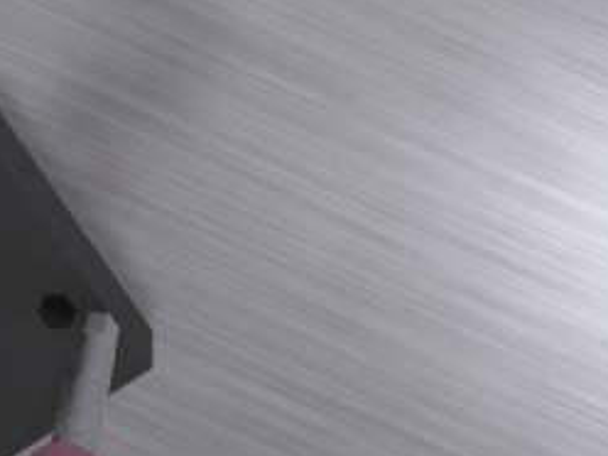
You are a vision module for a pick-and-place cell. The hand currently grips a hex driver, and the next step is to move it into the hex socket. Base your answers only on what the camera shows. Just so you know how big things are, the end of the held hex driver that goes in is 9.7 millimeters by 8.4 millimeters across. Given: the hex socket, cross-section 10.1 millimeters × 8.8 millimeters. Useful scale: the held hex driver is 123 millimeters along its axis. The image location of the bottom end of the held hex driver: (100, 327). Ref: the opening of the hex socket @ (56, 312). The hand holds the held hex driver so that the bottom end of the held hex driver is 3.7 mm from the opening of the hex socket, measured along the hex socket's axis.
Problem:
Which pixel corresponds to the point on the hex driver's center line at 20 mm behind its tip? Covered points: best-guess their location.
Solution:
(89, 376)
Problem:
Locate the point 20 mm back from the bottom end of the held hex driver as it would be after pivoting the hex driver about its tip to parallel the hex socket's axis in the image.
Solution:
(95, 373)
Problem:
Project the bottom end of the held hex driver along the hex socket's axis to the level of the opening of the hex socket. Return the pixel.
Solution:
(101, 319)
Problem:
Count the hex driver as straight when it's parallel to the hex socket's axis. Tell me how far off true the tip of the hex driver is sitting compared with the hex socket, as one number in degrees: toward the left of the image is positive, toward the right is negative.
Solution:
-3°
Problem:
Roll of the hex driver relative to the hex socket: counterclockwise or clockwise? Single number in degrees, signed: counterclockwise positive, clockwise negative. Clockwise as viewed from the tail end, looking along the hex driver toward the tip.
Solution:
1
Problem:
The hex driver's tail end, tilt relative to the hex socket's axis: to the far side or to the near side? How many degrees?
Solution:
3° to the far side
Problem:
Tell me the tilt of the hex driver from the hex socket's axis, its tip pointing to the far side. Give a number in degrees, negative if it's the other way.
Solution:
-3
